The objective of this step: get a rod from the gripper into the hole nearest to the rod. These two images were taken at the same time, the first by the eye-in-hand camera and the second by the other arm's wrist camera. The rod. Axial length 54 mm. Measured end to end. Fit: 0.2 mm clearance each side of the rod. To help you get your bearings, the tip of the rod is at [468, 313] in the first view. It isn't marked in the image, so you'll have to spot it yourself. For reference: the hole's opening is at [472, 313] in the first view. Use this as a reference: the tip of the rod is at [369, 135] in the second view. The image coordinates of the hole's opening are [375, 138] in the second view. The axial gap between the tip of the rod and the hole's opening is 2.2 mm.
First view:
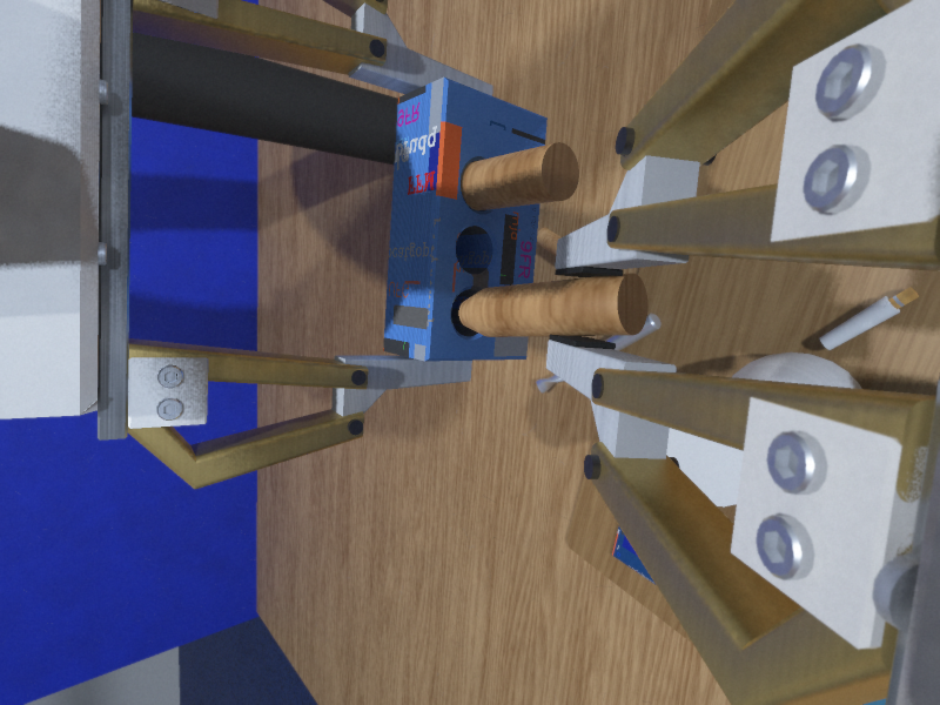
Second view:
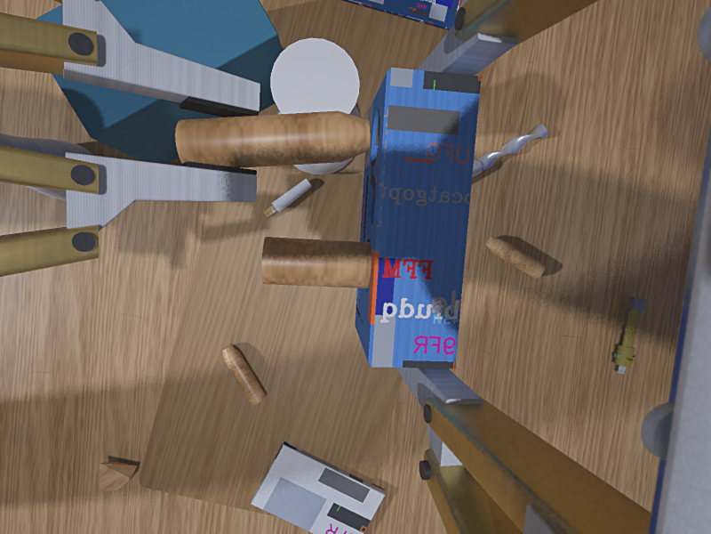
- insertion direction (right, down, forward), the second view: [0.99, 0.05, 0.10]
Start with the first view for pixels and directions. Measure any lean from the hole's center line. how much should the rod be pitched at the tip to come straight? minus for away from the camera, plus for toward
-5.3°
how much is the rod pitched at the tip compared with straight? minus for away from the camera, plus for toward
+5.3°
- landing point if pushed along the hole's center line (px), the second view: [376, 135]
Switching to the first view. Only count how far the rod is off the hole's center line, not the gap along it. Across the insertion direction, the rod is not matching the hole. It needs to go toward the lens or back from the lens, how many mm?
Back from the lens, 3.1 mm.
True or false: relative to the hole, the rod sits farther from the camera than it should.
False
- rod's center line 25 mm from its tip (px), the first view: [534, 309]
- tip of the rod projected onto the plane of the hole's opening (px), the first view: [464, 313]
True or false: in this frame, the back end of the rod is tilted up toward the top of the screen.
True
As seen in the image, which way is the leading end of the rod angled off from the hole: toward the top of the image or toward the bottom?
bottom
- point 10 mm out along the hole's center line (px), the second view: [342, 135]
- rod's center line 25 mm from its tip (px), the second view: [284, 140]
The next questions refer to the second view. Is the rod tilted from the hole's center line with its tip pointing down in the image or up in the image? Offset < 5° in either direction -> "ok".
up
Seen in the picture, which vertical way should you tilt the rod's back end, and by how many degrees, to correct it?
Up, 7.5°
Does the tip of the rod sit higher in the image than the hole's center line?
yes
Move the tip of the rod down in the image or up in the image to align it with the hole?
down
